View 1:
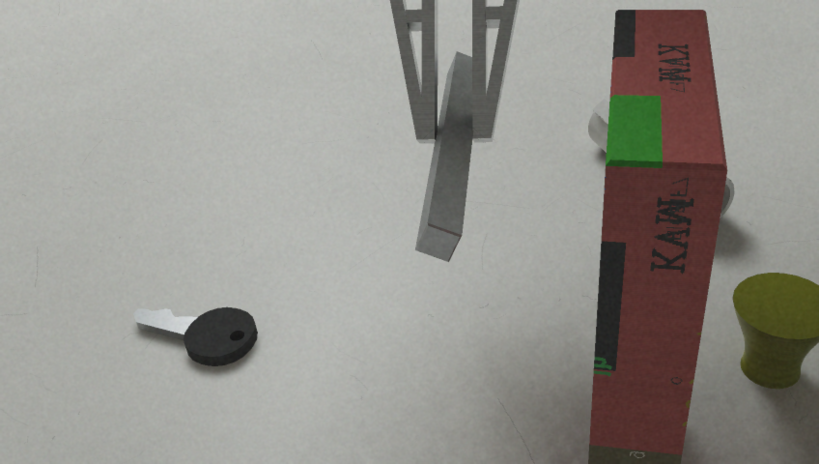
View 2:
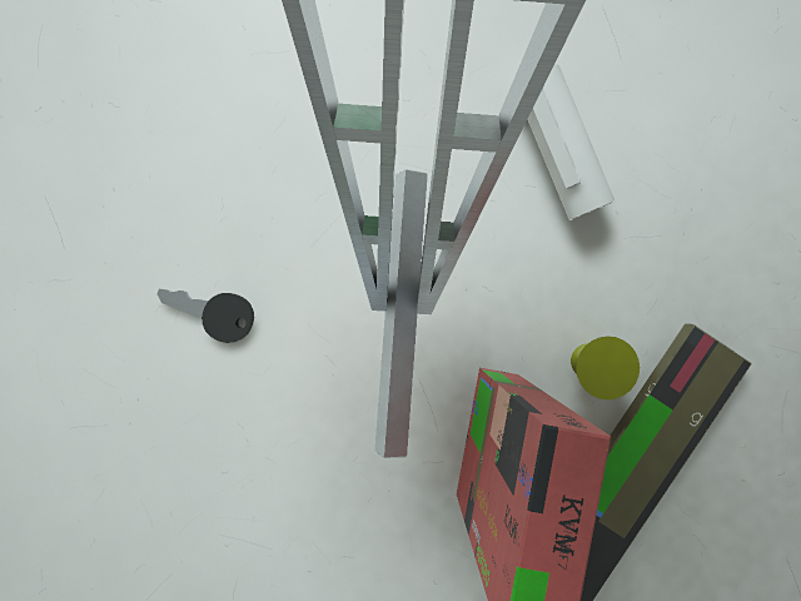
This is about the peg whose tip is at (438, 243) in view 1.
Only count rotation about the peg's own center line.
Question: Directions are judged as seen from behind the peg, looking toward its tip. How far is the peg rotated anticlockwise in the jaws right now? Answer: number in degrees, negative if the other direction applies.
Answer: 24
